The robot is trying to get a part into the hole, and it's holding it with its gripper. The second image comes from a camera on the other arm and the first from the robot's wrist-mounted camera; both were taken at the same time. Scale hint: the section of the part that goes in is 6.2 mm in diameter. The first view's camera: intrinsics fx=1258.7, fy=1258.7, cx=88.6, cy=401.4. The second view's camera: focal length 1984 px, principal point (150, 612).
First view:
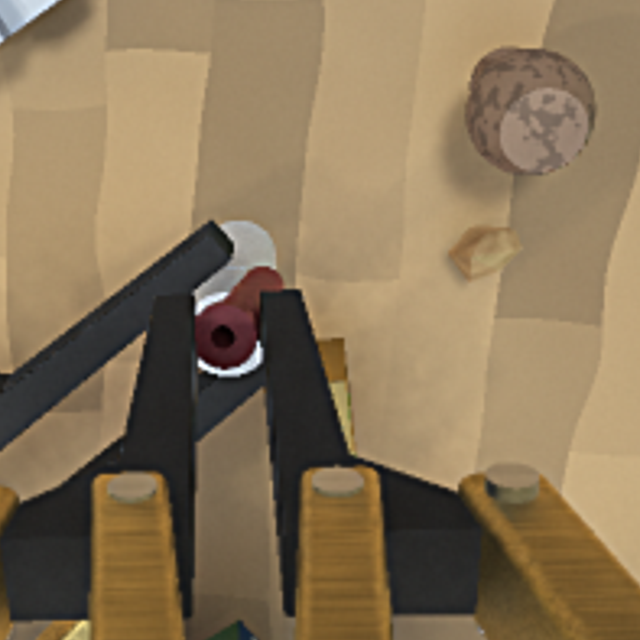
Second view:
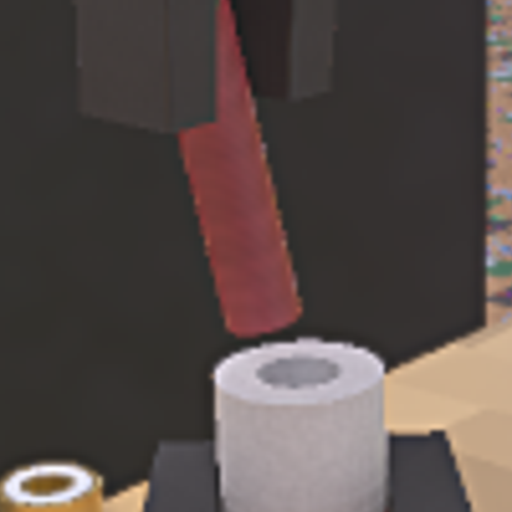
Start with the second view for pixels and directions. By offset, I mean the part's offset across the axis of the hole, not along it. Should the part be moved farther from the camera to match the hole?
No
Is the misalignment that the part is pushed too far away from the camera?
Yes
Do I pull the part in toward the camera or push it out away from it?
Pull it in toward the camera, 9.0 mm.
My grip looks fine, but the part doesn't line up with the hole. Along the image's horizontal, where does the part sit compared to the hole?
To the left of it.
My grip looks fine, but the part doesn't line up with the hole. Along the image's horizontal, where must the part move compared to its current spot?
To the right of it.
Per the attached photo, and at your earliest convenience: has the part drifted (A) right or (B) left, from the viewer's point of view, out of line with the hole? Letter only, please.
B
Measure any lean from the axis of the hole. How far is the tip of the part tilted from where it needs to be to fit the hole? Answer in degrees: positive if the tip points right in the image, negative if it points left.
+10°
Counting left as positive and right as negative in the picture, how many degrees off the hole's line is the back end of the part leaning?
10°
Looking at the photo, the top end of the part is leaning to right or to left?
left
